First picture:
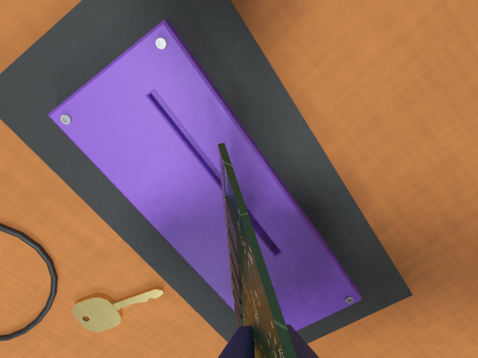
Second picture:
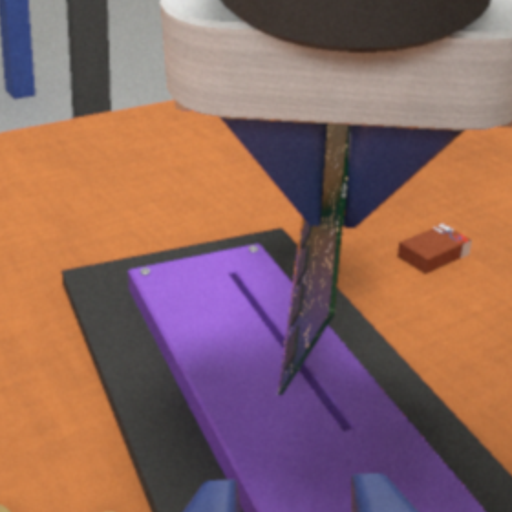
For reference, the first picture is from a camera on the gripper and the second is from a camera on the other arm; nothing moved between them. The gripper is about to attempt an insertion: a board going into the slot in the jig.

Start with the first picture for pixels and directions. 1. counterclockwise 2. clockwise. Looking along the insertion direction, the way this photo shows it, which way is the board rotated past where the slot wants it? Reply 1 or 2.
2
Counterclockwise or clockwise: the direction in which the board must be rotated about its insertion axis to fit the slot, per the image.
counterclockwise
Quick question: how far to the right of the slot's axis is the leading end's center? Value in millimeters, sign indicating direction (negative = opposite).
3.9
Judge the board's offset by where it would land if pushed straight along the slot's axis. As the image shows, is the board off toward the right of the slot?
Yes
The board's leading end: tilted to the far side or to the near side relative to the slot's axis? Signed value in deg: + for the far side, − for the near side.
-24
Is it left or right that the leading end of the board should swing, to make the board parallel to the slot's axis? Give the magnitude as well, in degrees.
16° right
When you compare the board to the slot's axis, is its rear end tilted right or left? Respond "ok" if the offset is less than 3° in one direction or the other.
Right
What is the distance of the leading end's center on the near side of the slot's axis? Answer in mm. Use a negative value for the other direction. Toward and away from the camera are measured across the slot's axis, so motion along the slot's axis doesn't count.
-4.4
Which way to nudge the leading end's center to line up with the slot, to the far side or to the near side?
Near side
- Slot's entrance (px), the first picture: (221, 182)
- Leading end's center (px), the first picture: (229, 239)
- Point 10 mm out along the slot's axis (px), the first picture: (220, 193)
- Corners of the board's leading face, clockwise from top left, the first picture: (218, 150), (224, 148), (234, 287), (231, 288)
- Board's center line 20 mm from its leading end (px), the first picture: (244, 295)
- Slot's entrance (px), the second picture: (282, 339)
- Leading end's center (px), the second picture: (297, 266)
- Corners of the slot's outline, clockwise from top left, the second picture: (228, 273), (236, 271), (351, 425), (342, 428)
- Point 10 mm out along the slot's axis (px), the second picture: (283, 316)
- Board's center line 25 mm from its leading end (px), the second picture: (317, 226)
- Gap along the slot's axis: 34.4 mm
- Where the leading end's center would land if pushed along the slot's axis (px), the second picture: (290, 349)
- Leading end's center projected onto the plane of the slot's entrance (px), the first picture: (230, 192)
